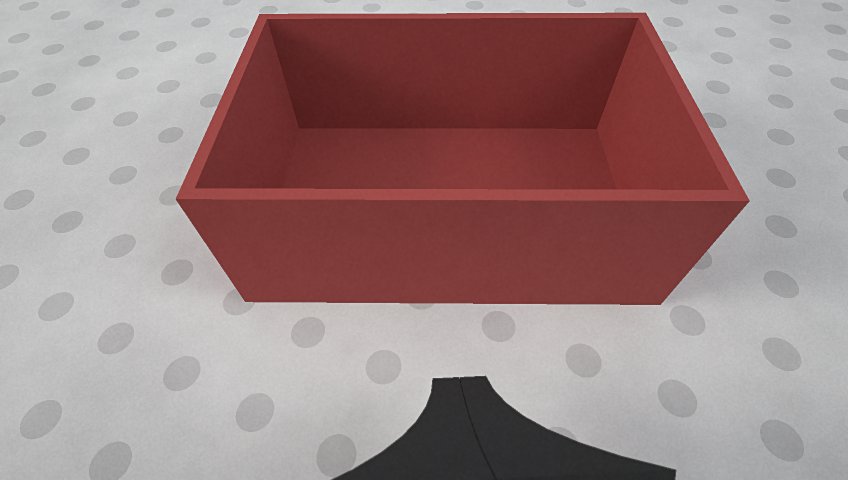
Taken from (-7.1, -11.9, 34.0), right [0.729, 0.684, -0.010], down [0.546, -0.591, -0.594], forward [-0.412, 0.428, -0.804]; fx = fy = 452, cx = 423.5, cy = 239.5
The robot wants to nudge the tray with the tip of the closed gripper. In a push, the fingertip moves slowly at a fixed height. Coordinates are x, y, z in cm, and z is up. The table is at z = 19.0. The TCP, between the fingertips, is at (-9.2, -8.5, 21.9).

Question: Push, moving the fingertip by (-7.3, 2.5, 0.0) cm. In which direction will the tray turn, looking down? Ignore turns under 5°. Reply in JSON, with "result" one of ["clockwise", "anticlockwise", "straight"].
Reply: {"result": "clockwise"}

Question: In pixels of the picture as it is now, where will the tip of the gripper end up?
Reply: (350, 199)

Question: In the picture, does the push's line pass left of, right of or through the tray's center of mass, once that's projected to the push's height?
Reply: Left of it

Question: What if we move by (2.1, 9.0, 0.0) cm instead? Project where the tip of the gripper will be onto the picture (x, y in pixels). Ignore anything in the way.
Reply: (682, 235)
